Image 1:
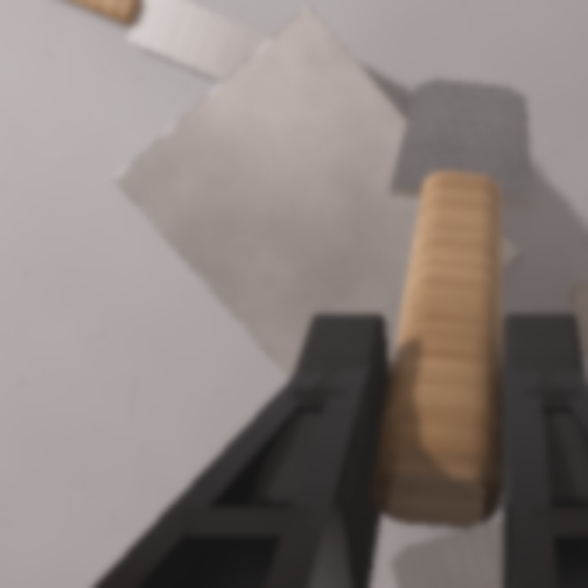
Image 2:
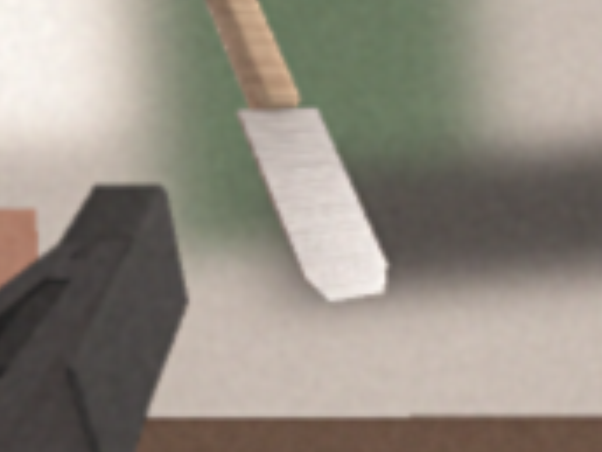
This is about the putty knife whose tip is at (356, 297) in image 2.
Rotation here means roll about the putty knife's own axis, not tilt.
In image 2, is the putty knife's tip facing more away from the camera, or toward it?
toward

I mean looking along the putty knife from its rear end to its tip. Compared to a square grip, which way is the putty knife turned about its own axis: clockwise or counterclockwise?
clockwise
